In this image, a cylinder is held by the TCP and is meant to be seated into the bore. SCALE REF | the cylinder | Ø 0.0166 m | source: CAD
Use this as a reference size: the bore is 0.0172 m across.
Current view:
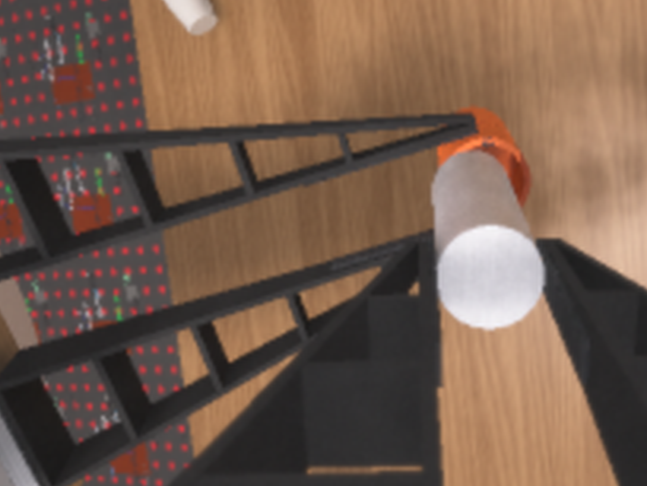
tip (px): (471, 188)
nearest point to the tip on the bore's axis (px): (489, 190)
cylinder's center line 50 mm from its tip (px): (486, 260)
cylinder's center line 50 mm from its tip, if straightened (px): (490, 260)
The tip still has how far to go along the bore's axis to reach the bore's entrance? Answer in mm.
Can't tell exactly when looking along the axis: roughly 0 to 19 mm. A side view would help.
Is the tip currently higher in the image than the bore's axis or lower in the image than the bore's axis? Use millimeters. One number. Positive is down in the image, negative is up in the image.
-1
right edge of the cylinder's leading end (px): (509, 188)
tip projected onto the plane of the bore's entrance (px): (469, 179)
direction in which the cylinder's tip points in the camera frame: [-0.01, -0.35, 0.94]
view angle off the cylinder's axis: 14°
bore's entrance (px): (486, 182)
